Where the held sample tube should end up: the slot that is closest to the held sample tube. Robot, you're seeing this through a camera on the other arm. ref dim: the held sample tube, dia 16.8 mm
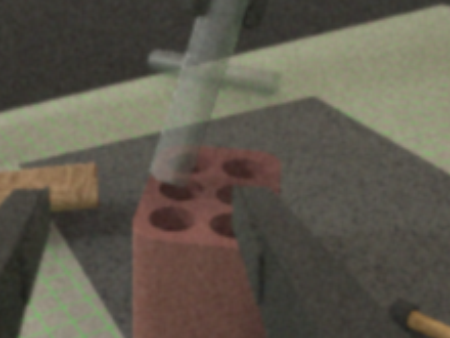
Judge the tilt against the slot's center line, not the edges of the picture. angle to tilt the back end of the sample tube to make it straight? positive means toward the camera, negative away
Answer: +10°
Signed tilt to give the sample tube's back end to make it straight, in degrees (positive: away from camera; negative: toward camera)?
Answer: -10°
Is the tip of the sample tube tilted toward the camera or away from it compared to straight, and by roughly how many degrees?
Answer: Toward the camera, 10°
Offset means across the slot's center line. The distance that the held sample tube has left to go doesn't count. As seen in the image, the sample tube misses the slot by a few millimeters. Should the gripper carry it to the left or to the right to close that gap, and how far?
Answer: To the right, 5.3 mm
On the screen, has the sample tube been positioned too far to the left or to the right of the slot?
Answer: It has been positioned too far to the left.
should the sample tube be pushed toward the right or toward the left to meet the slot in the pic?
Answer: toward the right
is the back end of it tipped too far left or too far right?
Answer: right
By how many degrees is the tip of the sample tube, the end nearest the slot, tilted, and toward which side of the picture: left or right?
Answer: 16° to the left
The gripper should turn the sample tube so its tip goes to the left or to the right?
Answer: So the tip goes to the right.
